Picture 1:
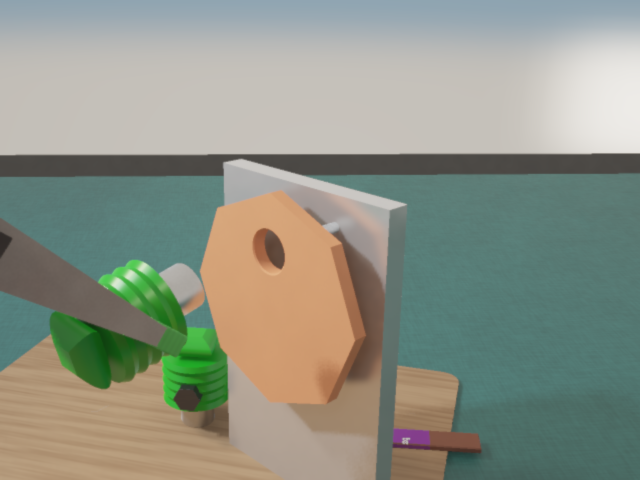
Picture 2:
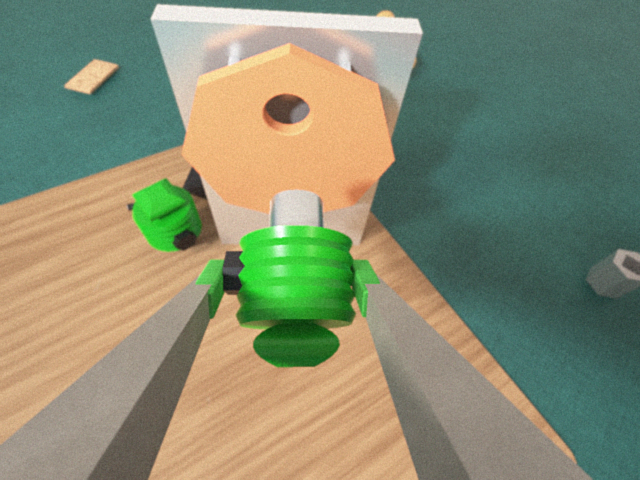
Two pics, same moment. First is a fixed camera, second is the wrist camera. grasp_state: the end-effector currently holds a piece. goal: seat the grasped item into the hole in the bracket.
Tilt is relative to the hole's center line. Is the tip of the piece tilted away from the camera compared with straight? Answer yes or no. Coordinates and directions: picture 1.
no

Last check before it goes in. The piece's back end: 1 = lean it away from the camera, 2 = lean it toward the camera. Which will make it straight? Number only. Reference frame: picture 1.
2

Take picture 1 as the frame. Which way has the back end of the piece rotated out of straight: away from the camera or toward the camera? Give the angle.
Away from the camera, 6°

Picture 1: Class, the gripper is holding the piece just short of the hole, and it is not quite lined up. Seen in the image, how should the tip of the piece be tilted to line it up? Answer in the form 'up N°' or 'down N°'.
down 12°

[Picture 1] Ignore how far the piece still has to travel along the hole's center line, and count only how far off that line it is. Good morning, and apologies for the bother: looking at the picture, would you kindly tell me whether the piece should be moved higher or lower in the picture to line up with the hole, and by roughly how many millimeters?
Higher, by 3 mm

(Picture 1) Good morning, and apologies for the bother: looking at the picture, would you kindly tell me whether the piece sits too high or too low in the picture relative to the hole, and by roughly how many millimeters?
Too low, by 3 mm

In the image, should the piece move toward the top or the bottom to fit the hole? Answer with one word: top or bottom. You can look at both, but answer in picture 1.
top

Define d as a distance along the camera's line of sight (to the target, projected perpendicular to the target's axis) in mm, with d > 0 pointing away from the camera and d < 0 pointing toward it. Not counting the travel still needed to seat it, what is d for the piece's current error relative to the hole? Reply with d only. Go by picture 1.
-3

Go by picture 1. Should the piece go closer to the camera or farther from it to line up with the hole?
Farther
